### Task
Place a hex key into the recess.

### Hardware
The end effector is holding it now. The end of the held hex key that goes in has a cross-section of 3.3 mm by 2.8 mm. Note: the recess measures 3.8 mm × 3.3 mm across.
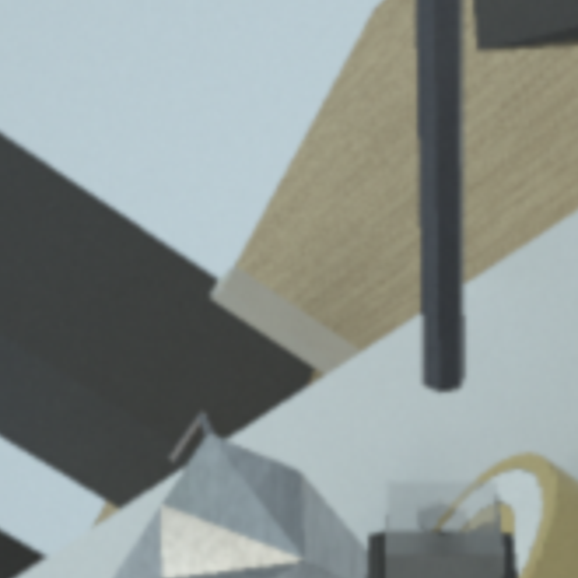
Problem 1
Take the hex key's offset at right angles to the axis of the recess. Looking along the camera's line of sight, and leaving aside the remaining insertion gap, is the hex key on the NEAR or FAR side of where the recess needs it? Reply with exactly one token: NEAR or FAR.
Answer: FAR
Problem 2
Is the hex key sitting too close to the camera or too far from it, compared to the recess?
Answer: Too far
